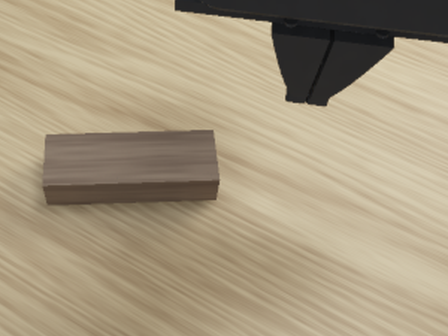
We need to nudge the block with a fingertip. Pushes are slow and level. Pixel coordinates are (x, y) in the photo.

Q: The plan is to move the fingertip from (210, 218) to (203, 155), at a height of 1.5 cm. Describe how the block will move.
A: It slides, and turns counterclockwise by about 25° (seen from above).

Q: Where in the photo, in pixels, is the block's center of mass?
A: (131, 167)

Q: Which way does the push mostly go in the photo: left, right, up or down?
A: up
